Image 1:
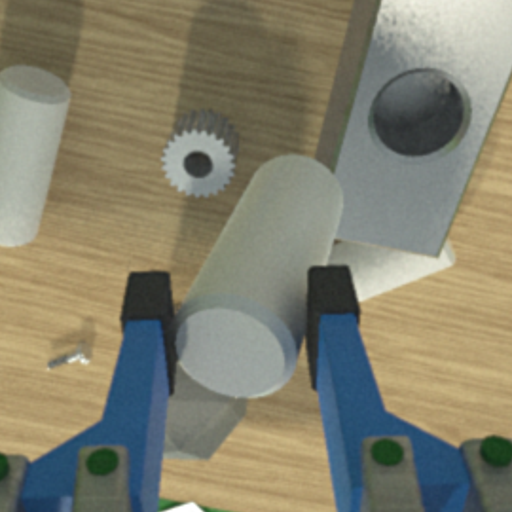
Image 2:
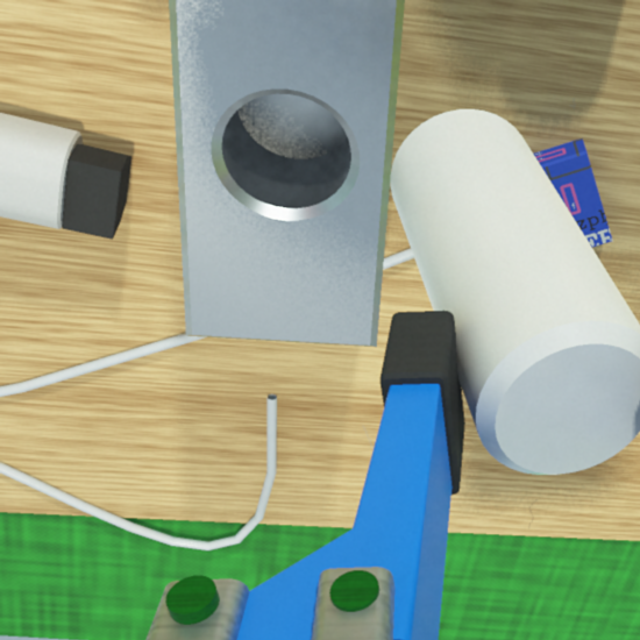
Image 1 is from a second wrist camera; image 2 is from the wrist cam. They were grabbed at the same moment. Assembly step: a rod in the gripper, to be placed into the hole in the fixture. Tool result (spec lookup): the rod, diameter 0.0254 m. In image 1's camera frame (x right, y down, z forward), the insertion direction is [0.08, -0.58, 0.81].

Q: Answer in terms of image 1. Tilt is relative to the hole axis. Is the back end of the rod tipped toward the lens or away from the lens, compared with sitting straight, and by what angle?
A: Toward the lens, 3°

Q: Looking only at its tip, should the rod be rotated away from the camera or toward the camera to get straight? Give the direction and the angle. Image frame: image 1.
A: Toward the camera, 3°

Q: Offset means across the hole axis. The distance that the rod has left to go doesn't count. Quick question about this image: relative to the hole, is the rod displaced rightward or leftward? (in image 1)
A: It's displaced leftward.

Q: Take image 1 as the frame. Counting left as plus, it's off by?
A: 36 mm

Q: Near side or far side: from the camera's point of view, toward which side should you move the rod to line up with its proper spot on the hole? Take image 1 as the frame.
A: Near side

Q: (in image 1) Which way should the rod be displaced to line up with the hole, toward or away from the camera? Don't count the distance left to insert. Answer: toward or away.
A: toward
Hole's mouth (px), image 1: [419, 118]
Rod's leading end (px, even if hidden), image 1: [296, 196]
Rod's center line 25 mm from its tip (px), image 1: [276, 243]
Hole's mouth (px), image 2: [286, 157]
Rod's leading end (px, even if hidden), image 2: [459, 171]
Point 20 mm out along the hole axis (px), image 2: [277, 204]
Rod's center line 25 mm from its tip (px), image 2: [494, 242]
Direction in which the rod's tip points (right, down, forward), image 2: [-0.30, -0.58, 0.76]
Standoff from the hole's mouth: 31 mm
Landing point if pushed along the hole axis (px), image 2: [452, 100]
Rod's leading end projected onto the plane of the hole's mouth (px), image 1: [298, 147]
